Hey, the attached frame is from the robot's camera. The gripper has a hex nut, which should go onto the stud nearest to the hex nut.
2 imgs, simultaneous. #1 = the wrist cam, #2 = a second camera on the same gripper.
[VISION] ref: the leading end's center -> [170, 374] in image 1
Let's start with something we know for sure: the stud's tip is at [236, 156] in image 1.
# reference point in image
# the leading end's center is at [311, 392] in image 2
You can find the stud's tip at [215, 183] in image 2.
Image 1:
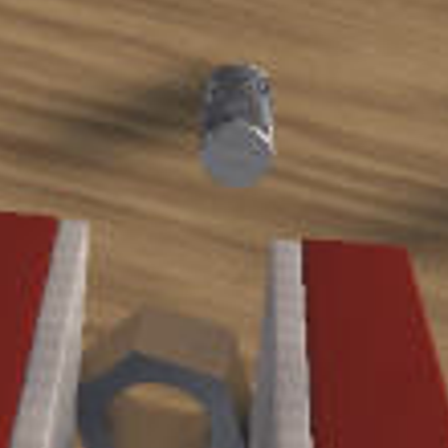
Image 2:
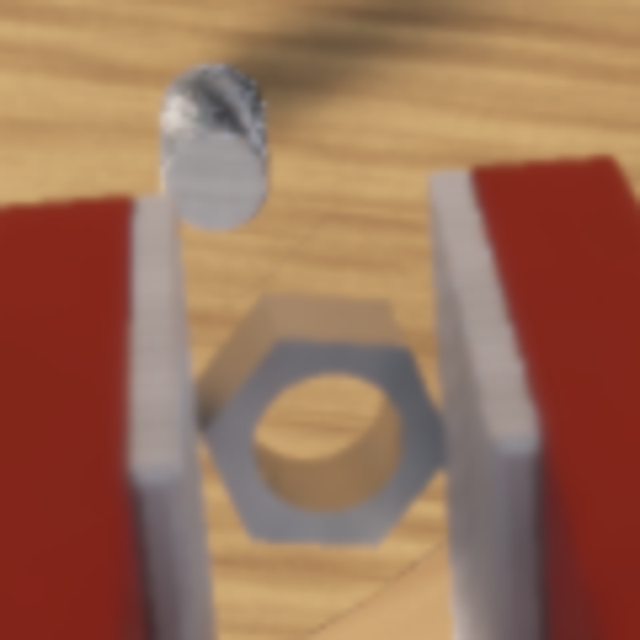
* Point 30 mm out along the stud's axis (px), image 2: [228, 448]
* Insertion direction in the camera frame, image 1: [0.04, -0.37, 0.93]
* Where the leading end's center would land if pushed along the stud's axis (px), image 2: [285, 165]
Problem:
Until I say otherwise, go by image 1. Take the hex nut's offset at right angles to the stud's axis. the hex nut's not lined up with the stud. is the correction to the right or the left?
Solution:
to the right
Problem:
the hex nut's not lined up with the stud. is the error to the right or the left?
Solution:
to the left
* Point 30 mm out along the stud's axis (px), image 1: [232, 404]
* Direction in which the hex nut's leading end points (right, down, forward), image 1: [0.13, -0.37, 0.92]
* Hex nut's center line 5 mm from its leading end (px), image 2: [328, 443]
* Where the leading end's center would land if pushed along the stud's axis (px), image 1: [187, 160]
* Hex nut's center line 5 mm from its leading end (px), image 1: [157, 427]
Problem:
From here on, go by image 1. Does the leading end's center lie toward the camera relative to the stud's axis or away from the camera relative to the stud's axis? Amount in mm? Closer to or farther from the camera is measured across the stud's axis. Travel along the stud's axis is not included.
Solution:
Away, 0.6 mm
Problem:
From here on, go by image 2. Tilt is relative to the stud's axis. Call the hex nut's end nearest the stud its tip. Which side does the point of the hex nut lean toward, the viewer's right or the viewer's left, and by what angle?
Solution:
The viewer's left, 6°
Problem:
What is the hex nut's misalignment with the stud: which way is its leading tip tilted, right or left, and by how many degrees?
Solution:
Left, 6 degrees
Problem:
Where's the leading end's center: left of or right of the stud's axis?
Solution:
Right
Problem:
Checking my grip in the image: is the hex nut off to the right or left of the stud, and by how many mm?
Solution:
Right, 3.8 mm
